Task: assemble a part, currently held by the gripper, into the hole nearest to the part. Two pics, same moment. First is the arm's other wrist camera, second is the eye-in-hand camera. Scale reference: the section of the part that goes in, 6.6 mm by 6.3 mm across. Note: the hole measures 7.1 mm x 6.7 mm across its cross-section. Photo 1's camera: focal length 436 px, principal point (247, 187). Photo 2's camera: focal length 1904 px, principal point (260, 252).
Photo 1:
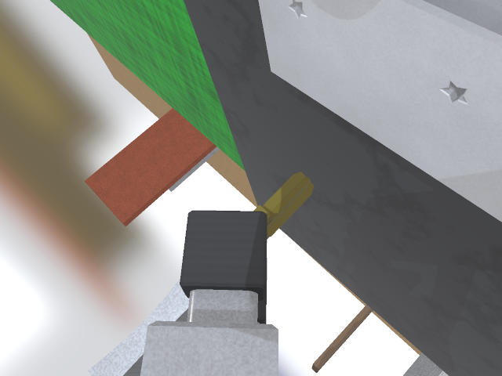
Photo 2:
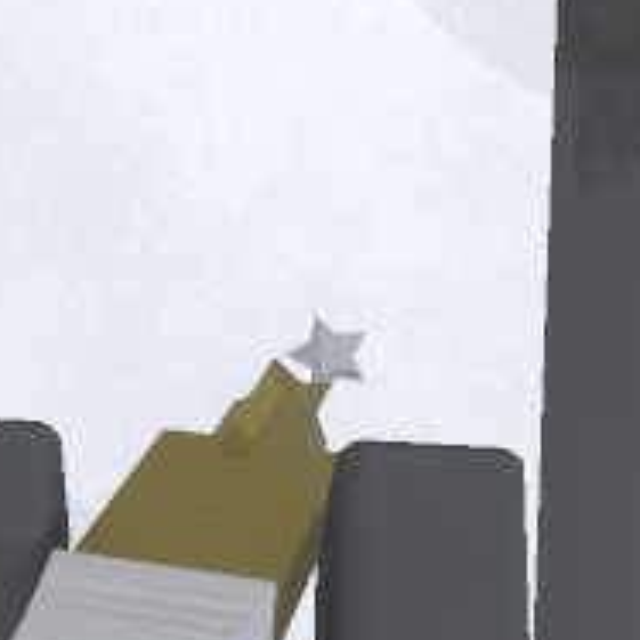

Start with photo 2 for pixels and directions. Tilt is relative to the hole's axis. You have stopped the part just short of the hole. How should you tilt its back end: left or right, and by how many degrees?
Right, 5°
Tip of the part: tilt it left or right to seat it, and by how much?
Left by 5°
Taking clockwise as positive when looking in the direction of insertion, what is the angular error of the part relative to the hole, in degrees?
4°
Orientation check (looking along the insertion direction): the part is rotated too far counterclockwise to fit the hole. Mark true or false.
False
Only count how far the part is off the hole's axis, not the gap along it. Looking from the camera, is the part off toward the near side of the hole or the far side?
Near side
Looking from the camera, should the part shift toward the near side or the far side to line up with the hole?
Far side
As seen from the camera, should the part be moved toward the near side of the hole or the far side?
far
